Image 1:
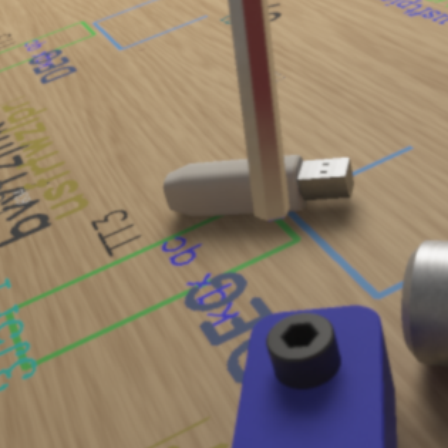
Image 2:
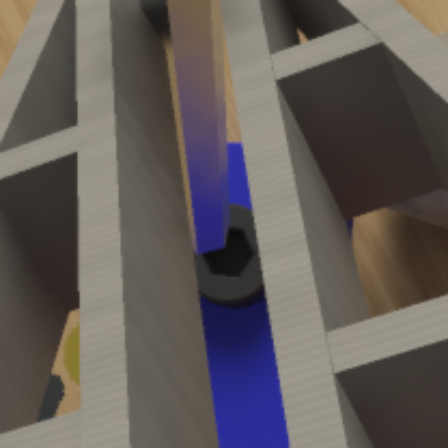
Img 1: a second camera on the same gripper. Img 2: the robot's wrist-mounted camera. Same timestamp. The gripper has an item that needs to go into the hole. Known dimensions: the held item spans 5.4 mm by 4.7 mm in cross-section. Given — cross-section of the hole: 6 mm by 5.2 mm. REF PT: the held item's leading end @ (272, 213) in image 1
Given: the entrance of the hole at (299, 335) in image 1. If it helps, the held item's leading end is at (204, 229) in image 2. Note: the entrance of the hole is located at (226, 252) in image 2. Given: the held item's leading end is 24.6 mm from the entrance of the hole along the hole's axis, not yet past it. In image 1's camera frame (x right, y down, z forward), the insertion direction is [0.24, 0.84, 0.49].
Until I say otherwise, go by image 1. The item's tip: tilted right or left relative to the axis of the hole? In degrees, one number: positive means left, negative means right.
8

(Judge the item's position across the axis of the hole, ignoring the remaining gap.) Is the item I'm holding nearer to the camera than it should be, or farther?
It's nearer than it should be.

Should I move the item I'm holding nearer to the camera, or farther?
I should move it farther.

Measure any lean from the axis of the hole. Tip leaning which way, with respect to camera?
Toward the camera.

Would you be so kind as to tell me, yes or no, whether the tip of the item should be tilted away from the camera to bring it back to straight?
Yes

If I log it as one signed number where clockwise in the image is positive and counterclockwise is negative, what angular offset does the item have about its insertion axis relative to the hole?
-23°

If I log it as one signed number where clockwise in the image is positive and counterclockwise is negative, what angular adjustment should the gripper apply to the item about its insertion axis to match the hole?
23°
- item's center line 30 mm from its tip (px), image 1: (249, 13)
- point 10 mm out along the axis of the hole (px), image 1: (286, 287)
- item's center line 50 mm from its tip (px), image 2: (186, 49)
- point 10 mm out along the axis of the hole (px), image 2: (214, 241)
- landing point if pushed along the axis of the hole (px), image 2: (234, 257)
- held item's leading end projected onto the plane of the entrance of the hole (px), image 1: (305, 336)
